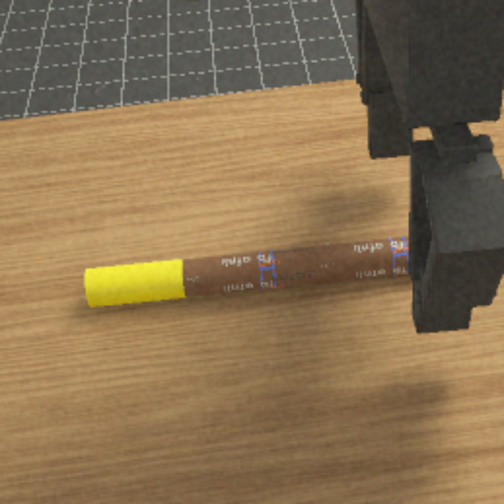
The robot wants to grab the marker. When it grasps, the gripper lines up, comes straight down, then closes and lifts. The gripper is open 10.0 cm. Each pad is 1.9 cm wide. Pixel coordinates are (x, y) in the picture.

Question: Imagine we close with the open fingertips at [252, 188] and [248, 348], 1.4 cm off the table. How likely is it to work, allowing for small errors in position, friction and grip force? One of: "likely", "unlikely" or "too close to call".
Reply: unlikely
